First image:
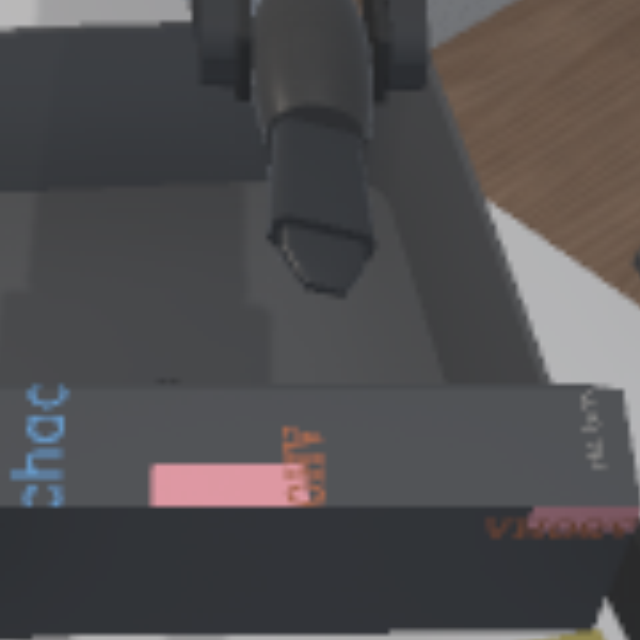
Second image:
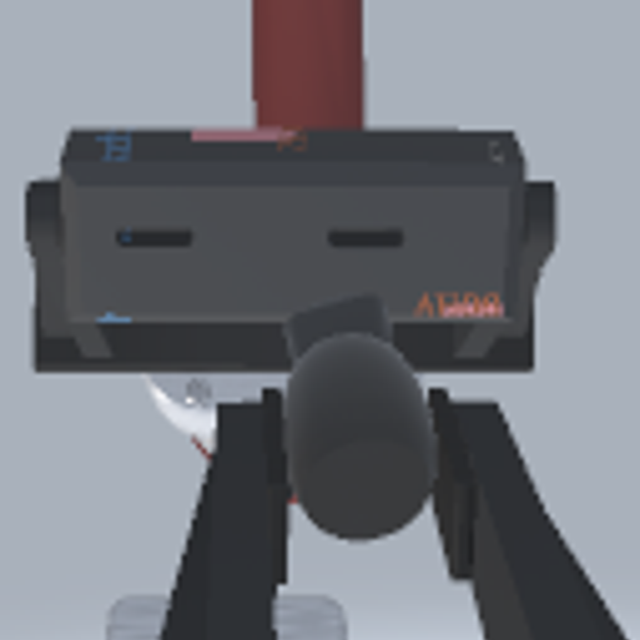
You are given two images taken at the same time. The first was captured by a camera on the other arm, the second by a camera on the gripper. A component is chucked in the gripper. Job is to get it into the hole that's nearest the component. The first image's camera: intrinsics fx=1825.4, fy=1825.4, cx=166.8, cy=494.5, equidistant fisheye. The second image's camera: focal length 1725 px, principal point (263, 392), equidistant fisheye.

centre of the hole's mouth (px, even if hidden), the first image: (387, 449)
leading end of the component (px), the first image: (325, 290)
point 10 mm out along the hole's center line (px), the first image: (381, 371)
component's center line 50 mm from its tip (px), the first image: (308, 23)
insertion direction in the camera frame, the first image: [0.00, 0.84, -0.55]
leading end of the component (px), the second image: (333, 301)
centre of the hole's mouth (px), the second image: (366, 238)
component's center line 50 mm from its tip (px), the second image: (362, 468)
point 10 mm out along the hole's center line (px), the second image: (370, 268)
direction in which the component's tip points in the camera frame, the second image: [-0.02, -0.37, 0.93]
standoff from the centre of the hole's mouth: 22 mm
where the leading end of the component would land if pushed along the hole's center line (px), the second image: (327, 233)
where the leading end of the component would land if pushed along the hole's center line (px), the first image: (335, 452)

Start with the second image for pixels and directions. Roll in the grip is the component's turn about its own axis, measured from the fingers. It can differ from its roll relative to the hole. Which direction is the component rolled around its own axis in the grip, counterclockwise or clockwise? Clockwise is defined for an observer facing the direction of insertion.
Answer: counterclockwise

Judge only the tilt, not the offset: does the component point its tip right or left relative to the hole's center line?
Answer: left

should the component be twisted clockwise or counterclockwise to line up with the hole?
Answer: clockwise

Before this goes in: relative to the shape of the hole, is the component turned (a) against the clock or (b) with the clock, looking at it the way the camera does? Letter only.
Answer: a

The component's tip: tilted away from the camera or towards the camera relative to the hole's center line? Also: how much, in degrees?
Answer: away, 6°
